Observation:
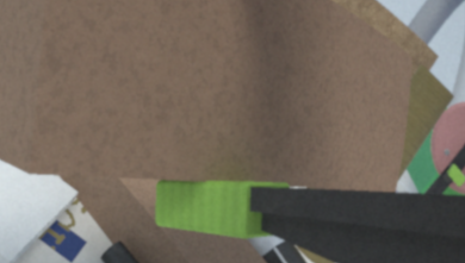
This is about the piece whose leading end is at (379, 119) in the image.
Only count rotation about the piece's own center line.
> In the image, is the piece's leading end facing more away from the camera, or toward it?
away
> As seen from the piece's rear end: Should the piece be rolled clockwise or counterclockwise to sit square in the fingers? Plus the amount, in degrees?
12° counterclockwise
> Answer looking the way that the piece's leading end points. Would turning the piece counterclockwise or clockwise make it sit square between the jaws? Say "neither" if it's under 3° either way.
counterclockwise
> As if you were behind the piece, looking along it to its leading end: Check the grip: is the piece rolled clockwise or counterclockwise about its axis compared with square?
clockwise
